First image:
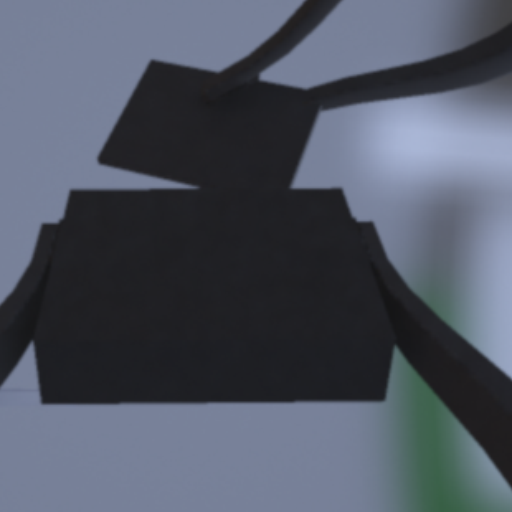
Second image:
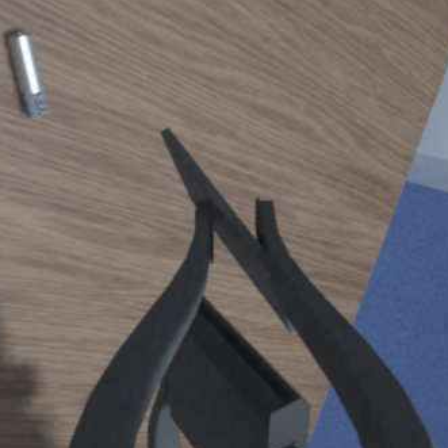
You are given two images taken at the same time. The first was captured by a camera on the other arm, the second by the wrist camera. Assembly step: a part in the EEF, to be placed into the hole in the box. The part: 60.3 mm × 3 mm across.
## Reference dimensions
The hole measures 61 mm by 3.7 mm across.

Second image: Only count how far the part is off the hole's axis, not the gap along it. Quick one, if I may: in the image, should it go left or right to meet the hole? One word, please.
left

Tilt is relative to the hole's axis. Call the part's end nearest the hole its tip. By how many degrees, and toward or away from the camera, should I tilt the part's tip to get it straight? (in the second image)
32 degrees, toward the camera.

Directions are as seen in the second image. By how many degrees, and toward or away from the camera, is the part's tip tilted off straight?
32 degrees, away from the camera.

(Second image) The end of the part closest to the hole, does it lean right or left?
It leans right.

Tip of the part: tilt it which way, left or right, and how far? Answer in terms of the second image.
8° to the left

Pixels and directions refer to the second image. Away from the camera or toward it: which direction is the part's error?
Away from the camera.

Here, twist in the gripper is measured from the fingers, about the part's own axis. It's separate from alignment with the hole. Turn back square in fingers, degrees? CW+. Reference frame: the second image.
+32°

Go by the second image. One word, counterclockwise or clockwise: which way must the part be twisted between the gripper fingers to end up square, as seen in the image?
clockwise

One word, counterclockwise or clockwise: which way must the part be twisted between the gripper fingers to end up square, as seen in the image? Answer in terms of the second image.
clockwise

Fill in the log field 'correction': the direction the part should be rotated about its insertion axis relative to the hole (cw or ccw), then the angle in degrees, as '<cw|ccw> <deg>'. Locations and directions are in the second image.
ccw 2

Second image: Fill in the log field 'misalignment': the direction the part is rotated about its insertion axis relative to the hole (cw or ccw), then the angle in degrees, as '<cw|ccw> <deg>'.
cw 2
